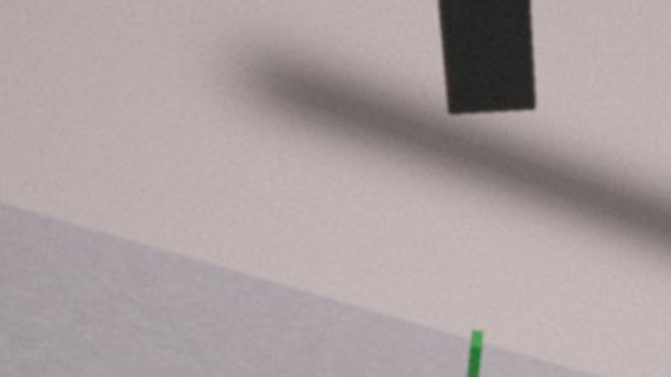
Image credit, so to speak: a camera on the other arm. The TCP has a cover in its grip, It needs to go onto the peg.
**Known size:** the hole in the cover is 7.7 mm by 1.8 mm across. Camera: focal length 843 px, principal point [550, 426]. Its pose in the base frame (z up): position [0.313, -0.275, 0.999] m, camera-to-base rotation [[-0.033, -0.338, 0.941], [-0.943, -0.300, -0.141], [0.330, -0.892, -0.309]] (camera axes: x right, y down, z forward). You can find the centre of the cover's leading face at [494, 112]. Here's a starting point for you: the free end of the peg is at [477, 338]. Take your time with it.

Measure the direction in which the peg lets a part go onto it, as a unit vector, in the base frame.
[0.06, -0.20, -0.98]

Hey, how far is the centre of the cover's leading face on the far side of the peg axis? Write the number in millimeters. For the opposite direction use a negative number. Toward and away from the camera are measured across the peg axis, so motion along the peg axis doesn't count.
-1.7

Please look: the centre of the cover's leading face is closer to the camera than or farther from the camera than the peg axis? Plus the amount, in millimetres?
Closer, 1.7 mm

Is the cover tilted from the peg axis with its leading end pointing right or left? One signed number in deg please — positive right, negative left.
11

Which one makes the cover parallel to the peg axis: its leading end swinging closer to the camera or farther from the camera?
Farther

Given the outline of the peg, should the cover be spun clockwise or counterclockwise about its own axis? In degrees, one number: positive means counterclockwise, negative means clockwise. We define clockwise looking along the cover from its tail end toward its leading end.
1

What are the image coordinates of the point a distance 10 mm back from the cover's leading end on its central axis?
[487, 18]

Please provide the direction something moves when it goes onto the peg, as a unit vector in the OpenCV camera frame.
[-0.13, 0.91, 0.38]

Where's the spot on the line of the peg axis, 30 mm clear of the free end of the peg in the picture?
[502, 99]

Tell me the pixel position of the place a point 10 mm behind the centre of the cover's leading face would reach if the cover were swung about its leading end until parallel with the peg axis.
[503, 19]

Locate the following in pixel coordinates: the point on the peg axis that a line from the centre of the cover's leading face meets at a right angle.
[500, 112]

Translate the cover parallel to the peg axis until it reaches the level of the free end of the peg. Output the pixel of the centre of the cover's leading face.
[470, 341]

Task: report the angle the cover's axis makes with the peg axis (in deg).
11 degrees
